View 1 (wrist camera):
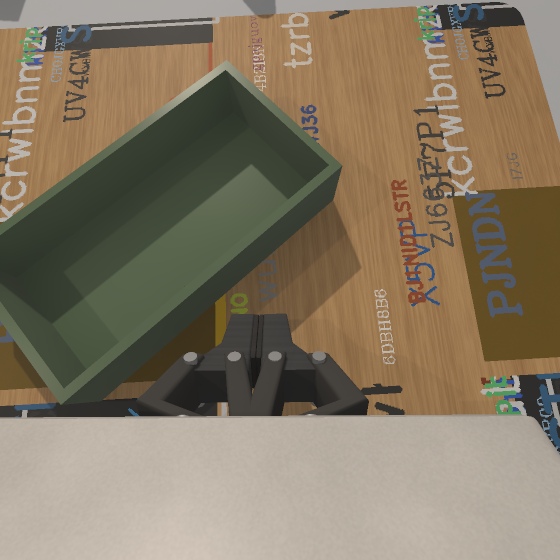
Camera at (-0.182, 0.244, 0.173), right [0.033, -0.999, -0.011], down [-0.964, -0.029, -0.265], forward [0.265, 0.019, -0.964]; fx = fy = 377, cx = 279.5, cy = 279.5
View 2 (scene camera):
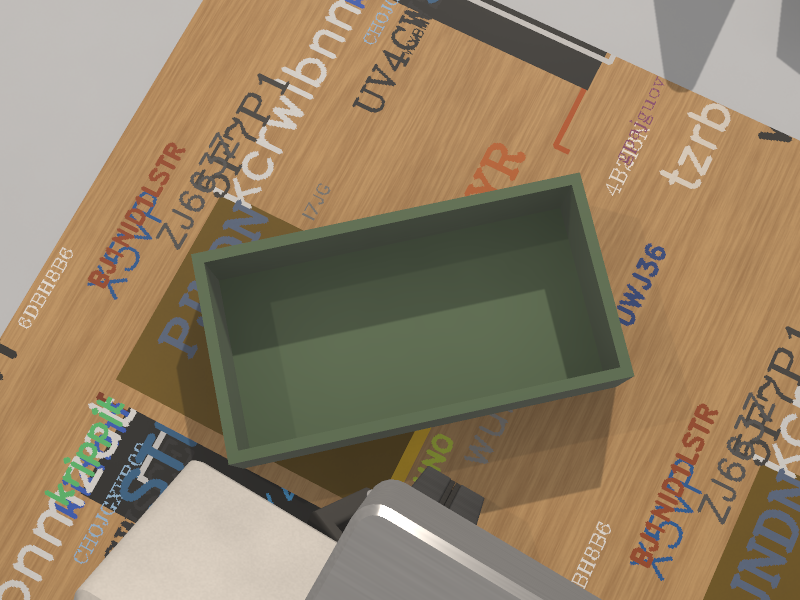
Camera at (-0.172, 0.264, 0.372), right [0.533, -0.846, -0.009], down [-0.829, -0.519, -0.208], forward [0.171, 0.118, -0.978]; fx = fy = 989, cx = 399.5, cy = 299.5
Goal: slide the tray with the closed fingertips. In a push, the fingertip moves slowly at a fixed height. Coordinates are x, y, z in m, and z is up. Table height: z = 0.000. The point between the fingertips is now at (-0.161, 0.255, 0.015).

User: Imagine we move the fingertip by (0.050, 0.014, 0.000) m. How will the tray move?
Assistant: It slides, and turns counterclockwise by about 15° (seen from above).

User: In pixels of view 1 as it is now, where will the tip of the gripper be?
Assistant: (233, 218)

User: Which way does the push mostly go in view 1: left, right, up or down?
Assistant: up

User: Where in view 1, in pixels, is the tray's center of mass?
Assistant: (168, 229)

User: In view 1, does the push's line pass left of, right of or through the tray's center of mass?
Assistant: Right of it

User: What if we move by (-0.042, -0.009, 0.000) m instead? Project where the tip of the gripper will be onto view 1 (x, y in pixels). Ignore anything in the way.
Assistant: (278, 437)

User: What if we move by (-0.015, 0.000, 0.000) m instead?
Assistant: (257, 365)
